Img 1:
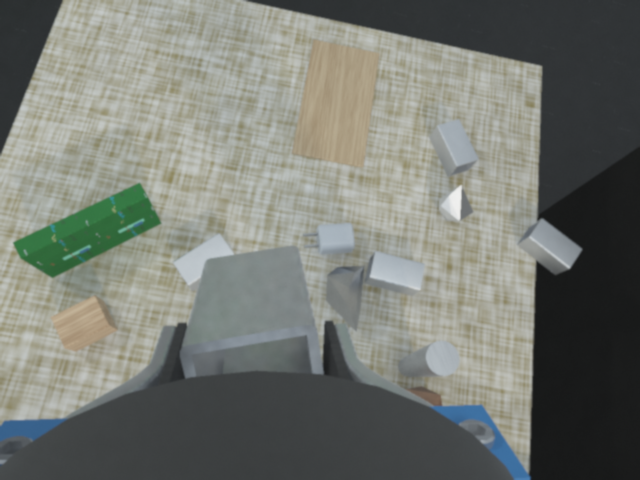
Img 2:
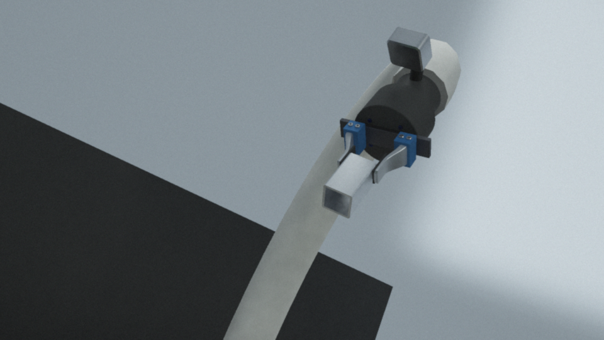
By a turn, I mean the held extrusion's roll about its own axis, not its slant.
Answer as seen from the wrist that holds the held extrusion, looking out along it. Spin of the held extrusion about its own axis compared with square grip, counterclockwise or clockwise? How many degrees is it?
counterclockwise, 9.8°
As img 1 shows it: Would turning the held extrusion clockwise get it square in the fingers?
yes
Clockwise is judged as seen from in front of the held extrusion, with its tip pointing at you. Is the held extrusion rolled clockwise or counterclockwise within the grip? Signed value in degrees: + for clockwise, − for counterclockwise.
9.8
